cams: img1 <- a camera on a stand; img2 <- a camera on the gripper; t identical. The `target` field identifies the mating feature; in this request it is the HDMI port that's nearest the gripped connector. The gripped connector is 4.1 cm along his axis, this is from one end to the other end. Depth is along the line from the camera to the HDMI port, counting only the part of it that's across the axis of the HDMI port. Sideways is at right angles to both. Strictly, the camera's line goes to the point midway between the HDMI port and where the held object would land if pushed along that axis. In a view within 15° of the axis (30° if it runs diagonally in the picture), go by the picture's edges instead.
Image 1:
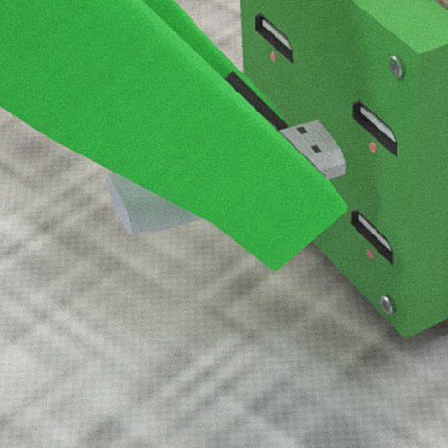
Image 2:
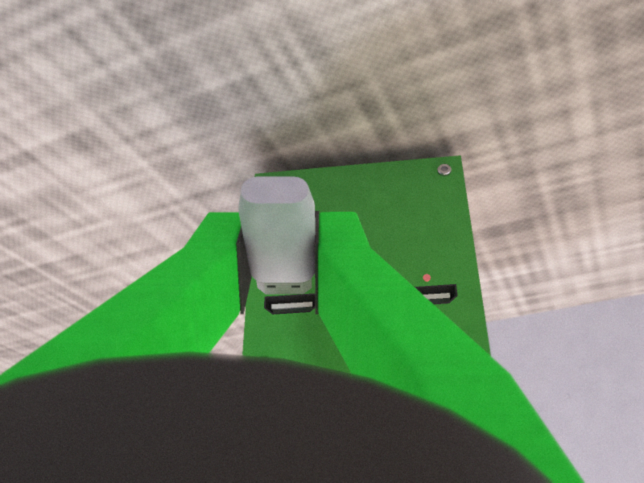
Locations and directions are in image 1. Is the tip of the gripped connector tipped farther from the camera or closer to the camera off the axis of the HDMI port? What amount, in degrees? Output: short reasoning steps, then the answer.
If it were straight, the gripped connector would be seen about 65° from end-on
It's seen about 70° from end-on
Its tail end leans 70 - 65 = 5° farther from the camera, so its tip points closer to the camera
=> closer, 5°
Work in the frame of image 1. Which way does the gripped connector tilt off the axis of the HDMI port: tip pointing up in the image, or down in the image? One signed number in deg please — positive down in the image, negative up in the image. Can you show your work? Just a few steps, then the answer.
Tip at (330, 143)
30 mm back along its center line: (178, 186)
If it were straight, that would be at (188, 199)
The difference has a component of 15.5 px up in the image
At about 5.61 px/mm, that's 15.5 / 5.61 = 2.8 mm
Its tail end leans asin(2.8 / 30) = 5° that way, so its tip points down in the image
=> 5
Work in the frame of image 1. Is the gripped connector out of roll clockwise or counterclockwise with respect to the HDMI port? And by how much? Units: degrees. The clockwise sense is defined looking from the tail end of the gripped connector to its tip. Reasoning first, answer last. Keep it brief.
Across its tip, its midline runs from (330, 133) to (330, 152)
Matched to the HDMI port, that would run from (330, 133) to (330, 152)
So it's rolled about 0°
=> 0°
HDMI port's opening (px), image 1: (374, 125)
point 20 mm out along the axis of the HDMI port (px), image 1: (284, 161)
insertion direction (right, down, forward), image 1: [0.86, -0.34, 0.39]
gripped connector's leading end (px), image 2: (284, 286)
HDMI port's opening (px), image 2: (291, 304)
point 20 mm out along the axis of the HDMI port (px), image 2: (276, 267)
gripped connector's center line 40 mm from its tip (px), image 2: (275, 193)
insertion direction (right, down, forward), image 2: [0.14, 0.52, 0.84]
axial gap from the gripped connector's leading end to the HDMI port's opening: 9.9 mm
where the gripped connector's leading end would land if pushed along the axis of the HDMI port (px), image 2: (291, 304)
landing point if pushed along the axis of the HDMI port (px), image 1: (374, 125)
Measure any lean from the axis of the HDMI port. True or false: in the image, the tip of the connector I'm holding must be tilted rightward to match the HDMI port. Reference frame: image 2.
True
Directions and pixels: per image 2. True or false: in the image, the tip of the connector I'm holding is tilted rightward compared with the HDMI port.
False
